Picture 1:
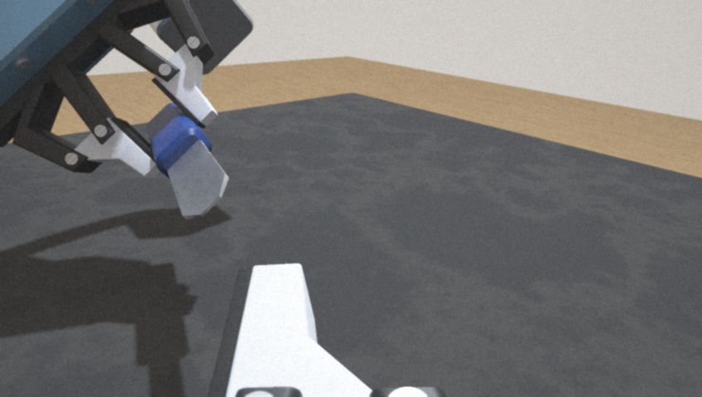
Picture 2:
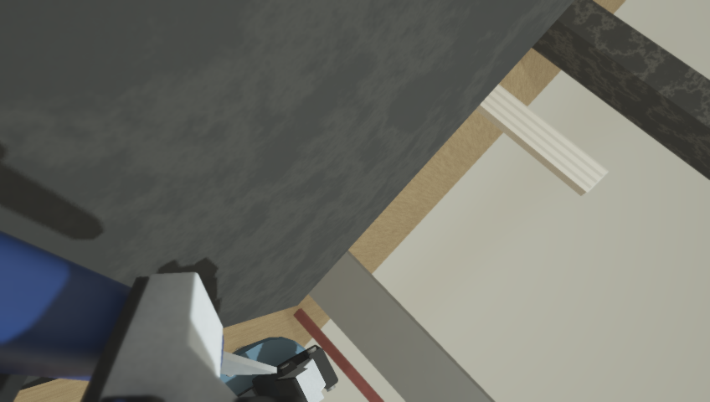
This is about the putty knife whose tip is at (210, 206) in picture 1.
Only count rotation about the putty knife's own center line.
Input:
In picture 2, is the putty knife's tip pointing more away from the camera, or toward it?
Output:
Away
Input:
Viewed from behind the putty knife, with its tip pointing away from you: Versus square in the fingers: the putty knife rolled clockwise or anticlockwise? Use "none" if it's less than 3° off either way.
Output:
none
